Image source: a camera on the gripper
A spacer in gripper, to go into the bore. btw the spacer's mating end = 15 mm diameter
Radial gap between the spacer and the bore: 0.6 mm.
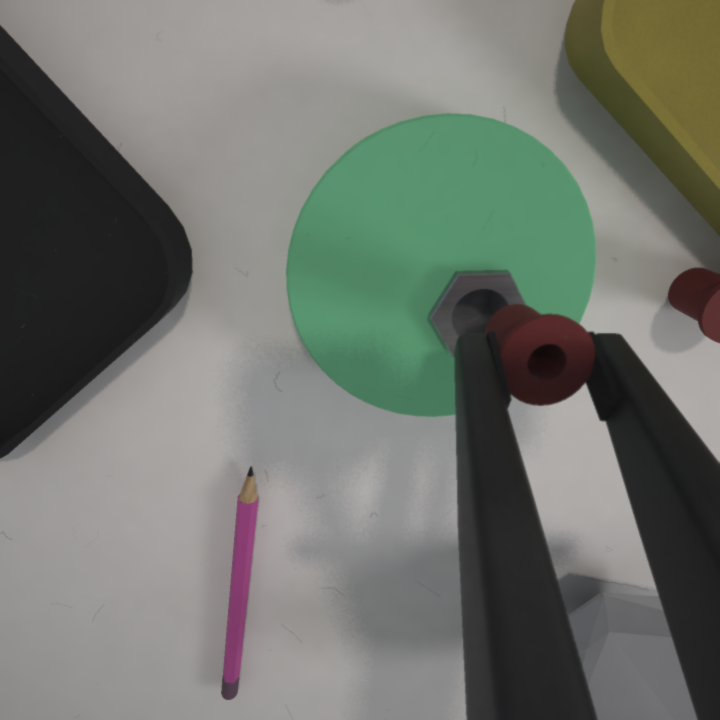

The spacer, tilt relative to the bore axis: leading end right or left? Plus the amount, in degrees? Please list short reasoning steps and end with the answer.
Leading end at (514, 332)
20 mm back along its center line: (543, 359)
If it were straight, that would be at (540, 366)
The difference has a component of 1.7 px right
At about 4.62 px/mm, that's 1.7 / 4.62 = 0.4 mm
Its rear end leans asin(0.4 / 20) = 1° that way, so its leading end points left
Answer: Left, 1°

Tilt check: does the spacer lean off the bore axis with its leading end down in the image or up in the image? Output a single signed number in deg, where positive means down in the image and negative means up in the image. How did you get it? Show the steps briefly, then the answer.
Leading end at (514, 332)
20 mm back along its center line: (543, 359)
If it were straight, that would be at (540, 366)
The difference has a component of 7.3 px up in the image
At about 4.24 px/mm, that's 7.3 / 4.24 = 1.7 mm
Its rear end leans asin(1.7 / 20) = 5° that way, so its leading end points down in the image
Answer: 5

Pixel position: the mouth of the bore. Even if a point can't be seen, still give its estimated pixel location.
(480, 317)

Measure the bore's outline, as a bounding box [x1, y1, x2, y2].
[451, 289, 510, 343]

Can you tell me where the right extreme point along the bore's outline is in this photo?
(509, 317)

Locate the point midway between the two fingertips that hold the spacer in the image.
(535, 342)

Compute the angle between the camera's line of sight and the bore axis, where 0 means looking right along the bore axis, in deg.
24°

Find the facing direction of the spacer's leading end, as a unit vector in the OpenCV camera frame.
[-0.02, -0.34, 0.94]

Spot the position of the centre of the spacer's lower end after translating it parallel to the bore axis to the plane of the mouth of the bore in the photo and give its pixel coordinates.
(501, 315)
